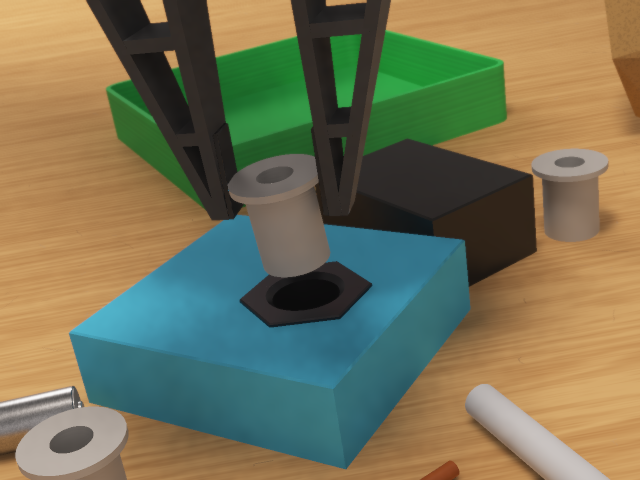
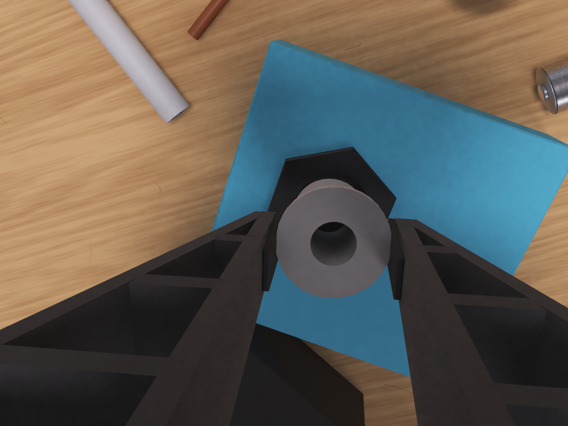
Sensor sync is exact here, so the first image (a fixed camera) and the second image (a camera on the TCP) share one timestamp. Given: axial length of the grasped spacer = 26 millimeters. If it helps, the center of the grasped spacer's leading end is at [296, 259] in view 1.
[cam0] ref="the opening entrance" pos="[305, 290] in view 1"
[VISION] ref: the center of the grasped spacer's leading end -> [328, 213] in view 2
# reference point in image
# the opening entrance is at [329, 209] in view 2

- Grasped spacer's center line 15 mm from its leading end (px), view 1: [284, 211]
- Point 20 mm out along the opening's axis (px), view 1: [294, 226]
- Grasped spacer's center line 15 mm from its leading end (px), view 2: [331, 230]
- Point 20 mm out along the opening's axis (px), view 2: [327, 234]
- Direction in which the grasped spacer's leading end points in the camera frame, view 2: [0.04, -0.25, 0.97]
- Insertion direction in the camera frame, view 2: [0.10, -0.31, 0.94]
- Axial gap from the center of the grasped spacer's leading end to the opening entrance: 11.3 mm
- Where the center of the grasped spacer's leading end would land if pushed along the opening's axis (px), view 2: [329, 201]
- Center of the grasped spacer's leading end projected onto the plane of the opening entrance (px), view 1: [302, 294]

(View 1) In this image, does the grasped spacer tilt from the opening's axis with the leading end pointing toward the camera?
No

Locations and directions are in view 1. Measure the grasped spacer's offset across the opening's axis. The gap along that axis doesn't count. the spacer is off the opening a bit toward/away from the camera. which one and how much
toward, 2.4 mm

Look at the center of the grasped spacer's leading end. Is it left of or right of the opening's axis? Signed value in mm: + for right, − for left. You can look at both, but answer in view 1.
-0.8

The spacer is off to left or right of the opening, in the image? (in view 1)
Left

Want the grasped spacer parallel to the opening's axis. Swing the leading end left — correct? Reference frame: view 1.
Yes
